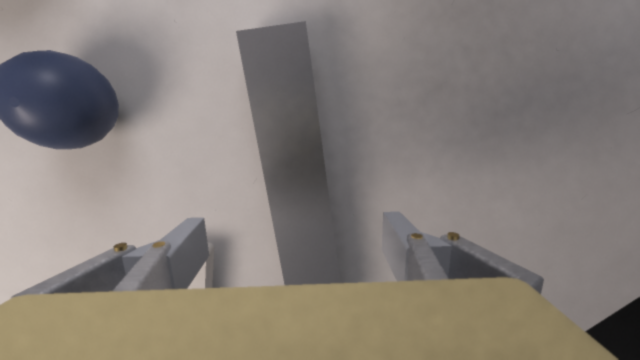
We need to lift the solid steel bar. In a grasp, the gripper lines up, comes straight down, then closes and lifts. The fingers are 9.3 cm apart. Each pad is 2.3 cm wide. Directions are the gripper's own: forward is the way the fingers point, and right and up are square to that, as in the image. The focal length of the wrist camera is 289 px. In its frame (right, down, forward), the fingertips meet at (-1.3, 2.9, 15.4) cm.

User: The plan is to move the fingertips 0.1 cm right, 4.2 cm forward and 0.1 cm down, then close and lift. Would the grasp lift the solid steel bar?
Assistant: No.

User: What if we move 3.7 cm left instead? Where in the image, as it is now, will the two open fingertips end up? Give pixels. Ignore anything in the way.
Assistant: (136, 239) and (314, 233)

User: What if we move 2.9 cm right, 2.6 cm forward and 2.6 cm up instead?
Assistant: (266, 176) and (422, 172)

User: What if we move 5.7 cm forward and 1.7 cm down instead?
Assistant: (236, 223) and (363, 219)

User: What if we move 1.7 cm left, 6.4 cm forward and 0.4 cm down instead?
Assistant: (213, 203) and (338, 199)
